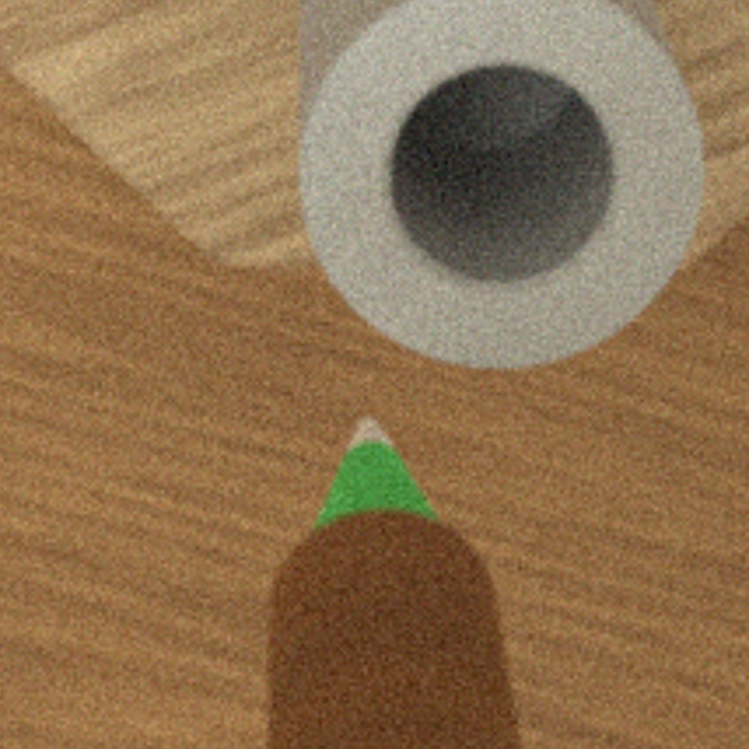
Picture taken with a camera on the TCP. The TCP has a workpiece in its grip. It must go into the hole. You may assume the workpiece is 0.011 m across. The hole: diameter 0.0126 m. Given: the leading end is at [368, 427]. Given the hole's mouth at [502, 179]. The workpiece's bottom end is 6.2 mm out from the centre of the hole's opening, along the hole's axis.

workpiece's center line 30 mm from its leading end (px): [386, 659]
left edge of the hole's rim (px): [390, 191]
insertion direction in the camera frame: [-0.07, -0.49, 0.87]
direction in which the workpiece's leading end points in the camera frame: [-0.08, -0.45, 0.89]
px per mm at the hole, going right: 18.0
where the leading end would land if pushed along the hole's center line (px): [366, 384]
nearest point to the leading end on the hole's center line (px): [509, 216]
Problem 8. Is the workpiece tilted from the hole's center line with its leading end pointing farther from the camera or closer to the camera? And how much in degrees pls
farther, 2°
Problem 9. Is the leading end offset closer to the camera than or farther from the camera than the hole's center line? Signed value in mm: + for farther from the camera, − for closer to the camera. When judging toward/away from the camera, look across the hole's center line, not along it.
11.3
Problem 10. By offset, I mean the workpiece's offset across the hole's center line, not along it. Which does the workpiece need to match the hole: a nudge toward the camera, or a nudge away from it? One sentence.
It needs a nudge toward the camera.
